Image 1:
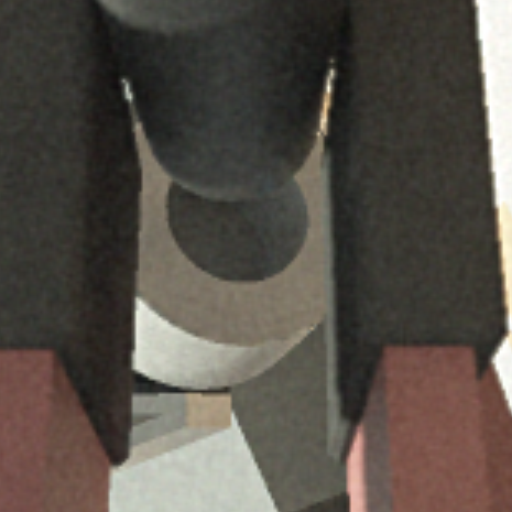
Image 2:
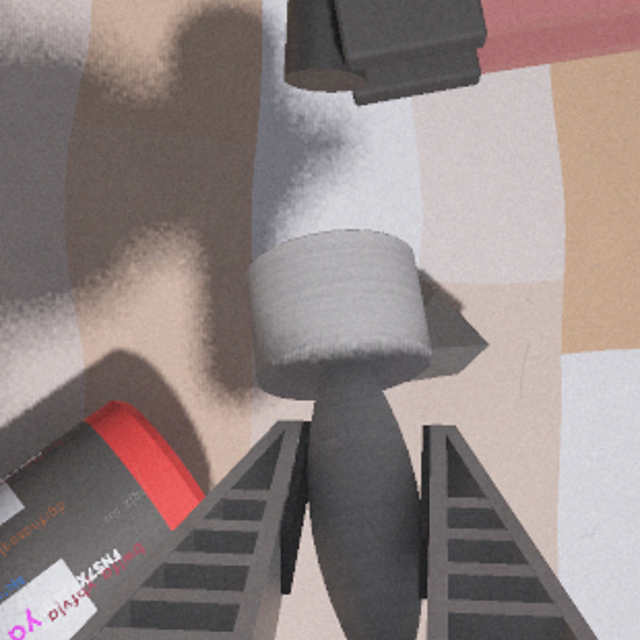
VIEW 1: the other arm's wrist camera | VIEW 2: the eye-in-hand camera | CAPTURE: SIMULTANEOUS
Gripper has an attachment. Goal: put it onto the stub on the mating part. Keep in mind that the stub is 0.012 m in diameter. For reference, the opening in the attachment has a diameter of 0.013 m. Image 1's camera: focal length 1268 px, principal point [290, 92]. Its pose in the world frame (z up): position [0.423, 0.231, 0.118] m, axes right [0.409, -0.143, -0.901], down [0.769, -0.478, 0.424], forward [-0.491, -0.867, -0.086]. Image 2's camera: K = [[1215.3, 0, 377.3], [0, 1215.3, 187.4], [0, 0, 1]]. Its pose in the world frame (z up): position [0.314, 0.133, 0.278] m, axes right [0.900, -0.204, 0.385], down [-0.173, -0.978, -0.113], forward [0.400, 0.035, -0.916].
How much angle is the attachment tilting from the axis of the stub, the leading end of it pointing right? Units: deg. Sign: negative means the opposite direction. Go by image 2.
-9
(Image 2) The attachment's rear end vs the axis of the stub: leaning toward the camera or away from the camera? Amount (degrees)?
17° toward
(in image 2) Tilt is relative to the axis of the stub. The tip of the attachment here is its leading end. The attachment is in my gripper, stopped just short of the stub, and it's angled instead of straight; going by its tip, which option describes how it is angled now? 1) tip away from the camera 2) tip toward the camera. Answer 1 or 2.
1
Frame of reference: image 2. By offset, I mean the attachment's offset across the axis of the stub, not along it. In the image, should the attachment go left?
Yes
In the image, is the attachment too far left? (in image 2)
No
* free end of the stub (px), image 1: [231, 113]
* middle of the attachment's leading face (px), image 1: [238, 212]
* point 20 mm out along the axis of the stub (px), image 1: [236, 174]
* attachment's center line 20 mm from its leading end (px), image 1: [186, 282]
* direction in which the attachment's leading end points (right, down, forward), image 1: [0.30, -0.44, -0.85]
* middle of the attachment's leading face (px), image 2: [330, 267]
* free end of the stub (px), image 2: [325, 81]
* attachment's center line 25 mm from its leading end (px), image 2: [354, 438]
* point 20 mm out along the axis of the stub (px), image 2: [319, 216]
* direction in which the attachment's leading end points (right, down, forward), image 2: [-0.15, -0.88, 0.46]
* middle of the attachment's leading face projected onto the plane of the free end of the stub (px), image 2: [337, 81]
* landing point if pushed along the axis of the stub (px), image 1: [233, 140]
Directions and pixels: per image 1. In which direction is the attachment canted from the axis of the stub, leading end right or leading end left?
right
